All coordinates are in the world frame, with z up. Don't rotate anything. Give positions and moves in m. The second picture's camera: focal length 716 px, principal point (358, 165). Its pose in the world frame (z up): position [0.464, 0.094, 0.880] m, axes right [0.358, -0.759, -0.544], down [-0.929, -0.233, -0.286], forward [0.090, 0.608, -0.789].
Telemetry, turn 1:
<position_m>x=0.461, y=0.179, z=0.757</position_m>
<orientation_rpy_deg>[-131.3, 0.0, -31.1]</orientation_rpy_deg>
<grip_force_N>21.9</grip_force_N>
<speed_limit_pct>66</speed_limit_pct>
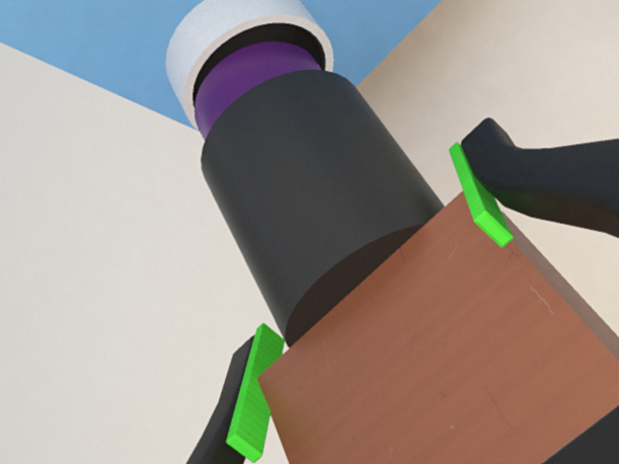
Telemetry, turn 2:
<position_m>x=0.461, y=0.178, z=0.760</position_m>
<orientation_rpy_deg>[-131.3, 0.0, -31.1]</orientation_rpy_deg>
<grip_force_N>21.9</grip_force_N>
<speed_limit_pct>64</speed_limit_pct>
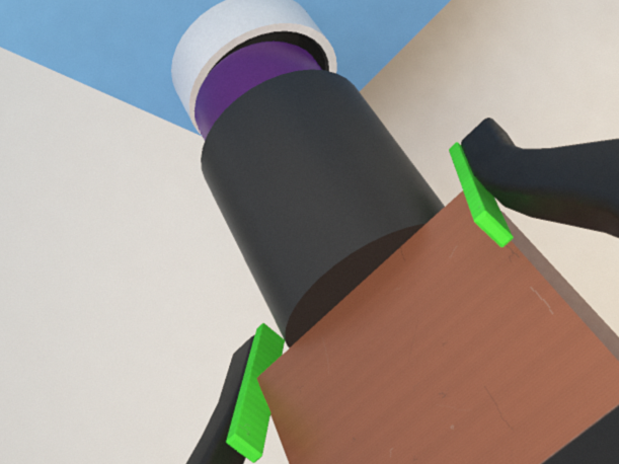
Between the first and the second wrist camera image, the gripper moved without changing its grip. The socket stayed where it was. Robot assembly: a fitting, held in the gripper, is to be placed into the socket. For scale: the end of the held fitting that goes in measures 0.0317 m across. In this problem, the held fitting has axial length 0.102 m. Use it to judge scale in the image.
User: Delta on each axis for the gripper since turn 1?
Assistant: x=0.000, y=-0.001, z=0.003
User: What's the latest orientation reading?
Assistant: [-131.3, 0.0, -31.1]
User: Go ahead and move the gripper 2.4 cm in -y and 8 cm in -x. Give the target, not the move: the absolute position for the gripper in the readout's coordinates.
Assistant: x=0.381, y=0.154, z=0.760
